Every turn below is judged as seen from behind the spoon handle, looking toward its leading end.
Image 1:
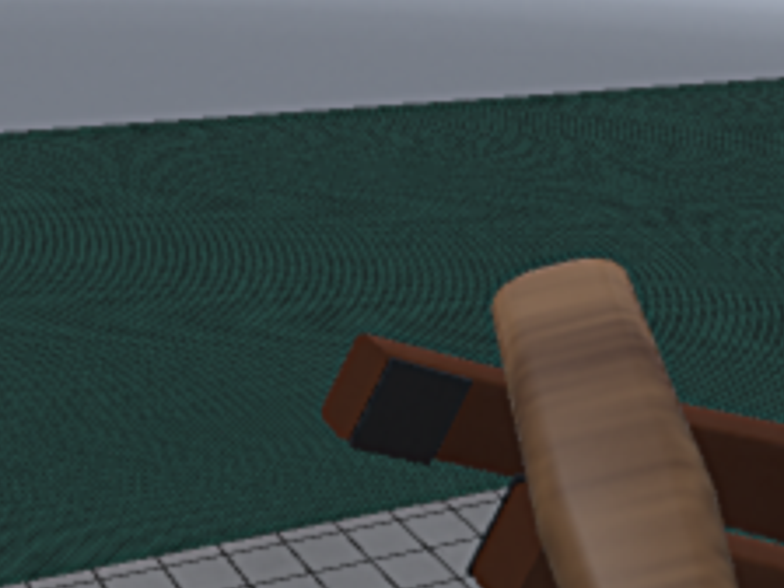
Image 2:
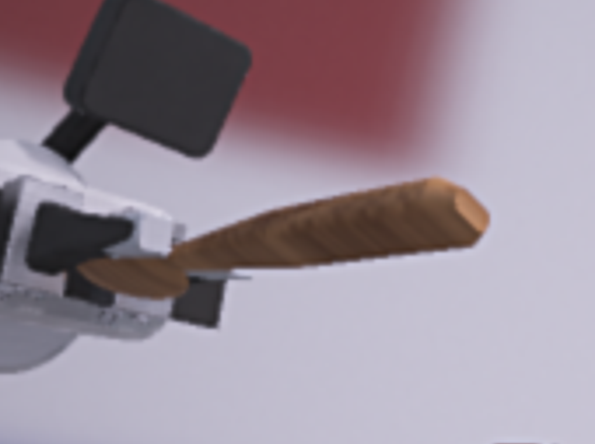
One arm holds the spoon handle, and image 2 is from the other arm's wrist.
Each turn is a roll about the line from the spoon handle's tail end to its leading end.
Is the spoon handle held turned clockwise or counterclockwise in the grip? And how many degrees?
counterclockwise, 17.9°

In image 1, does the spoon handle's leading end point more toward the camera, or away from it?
away

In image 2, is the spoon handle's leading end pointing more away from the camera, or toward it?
toward
